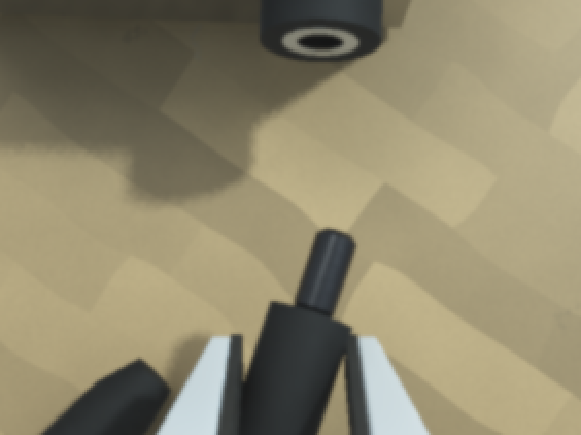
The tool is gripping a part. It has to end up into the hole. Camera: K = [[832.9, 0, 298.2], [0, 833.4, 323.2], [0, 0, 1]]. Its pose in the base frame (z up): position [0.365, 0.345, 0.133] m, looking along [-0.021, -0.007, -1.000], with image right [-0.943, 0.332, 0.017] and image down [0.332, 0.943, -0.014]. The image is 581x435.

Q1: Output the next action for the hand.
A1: Swing the part's rear end 17 degrees right and 4 degrees away from the camera, pivoting on its leading end. Shift the part 3 mm left and 1 mm away from the camera. Then guide it straight in.
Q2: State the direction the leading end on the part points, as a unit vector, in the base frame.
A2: [-0.61, -0.79, -0.06]
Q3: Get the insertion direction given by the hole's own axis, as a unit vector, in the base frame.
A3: [-0.36, -0.93, 0.00]
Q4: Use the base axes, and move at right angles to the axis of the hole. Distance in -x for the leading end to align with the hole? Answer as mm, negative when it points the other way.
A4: -3
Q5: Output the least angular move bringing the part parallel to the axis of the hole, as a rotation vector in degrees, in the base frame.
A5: [-3, 1, 17]
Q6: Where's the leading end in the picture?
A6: [338, 233]
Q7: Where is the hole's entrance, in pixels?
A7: [320, 42]
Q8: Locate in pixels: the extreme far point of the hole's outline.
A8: [320, 50]
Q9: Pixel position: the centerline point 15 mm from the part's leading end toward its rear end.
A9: [301, 345]
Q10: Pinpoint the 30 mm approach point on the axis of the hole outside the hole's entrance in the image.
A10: [313, 274]
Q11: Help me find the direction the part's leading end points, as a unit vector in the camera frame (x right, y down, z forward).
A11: [0.31, -0.95, 0.08]
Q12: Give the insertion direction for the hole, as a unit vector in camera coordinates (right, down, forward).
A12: [0.03, -1.00, 0.01]
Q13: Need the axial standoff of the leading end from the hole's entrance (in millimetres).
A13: 25
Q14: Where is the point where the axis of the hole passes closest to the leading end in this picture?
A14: [315, 233]
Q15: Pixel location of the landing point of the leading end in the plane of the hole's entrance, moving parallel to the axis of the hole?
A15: [344, 39]
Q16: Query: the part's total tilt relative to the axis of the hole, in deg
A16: 17
